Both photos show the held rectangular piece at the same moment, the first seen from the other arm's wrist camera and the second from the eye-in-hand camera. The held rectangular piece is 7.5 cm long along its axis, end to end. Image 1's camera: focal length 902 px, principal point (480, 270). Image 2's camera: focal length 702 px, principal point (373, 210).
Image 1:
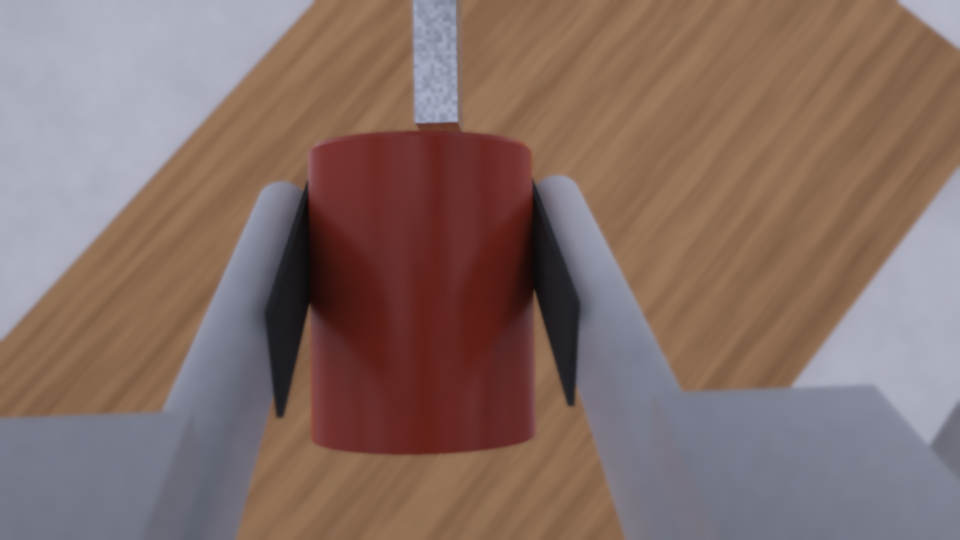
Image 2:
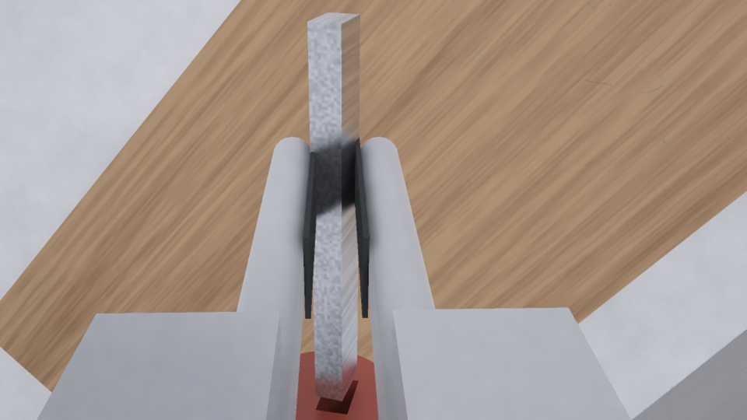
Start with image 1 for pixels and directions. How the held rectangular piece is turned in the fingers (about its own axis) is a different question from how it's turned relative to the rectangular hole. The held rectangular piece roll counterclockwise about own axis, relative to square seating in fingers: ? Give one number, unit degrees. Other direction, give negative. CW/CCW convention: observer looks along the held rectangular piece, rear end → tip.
-19
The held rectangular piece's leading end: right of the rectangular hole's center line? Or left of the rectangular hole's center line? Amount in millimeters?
Left, 0.3 mm
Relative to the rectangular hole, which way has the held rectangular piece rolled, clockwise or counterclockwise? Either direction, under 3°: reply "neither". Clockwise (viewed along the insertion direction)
Clockwise
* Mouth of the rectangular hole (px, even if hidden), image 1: (442, 148)
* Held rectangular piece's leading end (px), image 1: (440, 129)
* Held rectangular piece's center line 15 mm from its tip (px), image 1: (438, 21)
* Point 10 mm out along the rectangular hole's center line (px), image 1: (441, 76)
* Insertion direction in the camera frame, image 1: [0.02, 1.00, -0.02]
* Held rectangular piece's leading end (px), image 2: (336, 383)
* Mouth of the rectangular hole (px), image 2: (337, 394)
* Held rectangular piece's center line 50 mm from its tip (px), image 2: (335, 160)
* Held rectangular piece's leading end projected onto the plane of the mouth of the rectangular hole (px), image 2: (336, 393)
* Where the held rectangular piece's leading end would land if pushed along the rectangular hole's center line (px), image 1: (440, 148)
